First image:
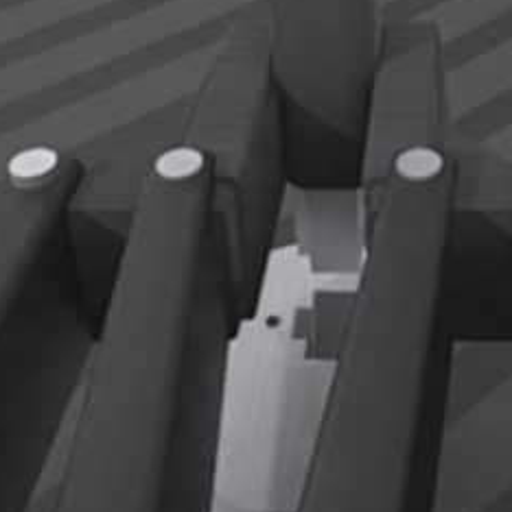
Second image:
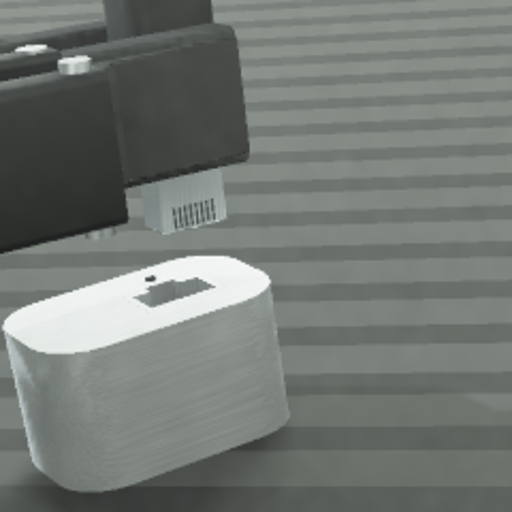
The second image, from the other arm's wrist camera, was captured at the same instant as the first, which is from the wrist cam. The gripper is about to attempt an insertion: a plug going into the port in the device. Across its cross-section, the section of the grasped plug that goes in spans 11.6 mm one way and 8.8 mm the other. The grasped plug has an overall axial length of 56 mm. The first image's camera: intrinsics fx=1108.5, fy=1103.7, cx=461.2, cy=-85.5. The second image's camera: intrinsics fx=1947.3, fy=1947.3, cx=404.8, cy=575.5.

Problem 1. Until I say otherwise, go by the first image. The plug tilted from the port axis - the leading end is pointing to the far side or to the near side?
Near side

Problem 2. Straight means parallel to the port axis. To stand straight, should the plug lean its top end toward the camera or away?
toward

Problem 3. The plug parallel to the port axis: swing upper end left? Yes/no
No

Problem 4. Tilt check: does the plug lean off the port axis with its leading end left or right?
Right

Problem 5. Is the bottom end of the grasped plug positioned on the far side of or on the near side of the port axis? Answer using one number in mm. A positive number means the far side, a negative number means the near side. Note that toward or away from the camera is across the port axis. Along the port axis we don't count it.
+3.9

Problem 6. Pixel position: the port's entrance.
[334, 324]

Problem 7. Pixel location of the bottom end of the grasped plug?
[340, 245]

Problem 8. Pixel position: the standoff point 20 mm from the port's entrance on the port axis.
[333, 215]

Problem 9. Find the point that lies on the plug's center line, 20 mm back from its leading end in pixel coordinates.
[333, 124]

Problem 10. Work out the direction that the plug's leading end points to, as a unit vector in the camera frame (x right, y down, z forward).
[0.00, 0.91, 0.41]

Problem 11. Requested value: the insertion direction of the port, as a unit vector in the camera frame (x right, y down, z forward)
[-0.04, 0.88, 0.46]

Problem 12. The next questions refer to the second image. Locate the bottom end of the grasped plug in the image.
[186, 223]

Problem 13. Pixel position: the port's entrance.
[174, 292]

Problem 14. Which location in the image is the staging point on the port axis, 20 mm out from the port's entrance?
[154, 175]

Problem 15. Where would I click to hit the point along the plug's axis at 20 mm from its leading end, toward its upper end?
[170, 101]

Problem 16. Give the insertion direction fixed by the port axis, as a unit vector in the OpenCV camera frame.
[0.10, 0.87, 0.49]

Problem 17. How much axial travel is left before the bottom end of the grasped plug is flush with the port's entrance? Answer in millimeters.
10.9 mm

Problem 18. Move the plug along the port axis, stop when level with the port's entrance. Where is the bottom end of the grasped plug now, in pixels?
[196, 286]

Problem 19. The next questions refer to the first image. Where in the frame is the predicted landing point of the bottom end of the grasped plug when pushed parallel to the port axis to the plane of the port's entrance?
[340, 302]
